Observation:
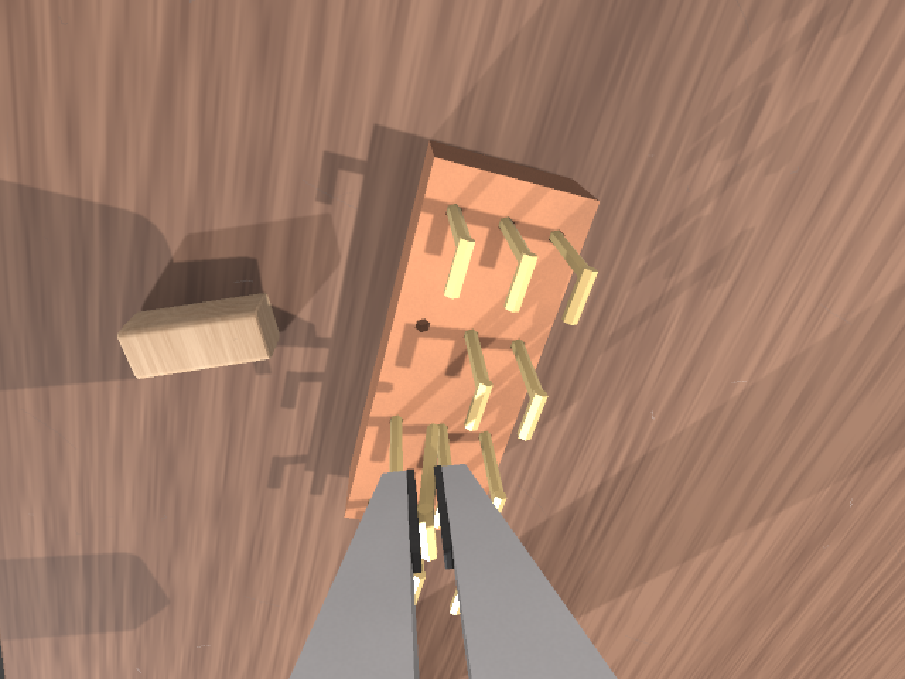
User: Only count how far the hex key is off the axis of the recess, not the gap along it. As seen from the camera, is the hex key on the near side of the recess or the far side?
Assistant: far
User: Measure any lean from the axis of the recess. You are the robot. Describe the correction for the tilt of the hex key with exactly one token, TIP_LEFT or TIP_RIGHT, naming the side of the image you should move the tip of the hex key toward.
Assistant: TIP_LEFT
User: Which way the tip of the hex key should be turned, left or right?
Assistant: It should be turned to the left.
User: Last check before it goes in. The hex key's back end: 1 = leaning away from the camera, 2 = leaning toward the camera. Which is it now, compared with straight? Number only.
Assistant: 2
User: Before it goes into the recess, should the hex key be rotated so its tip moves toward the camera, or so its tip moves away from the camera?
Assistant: It should be rotated so its tip moves toward the camera.
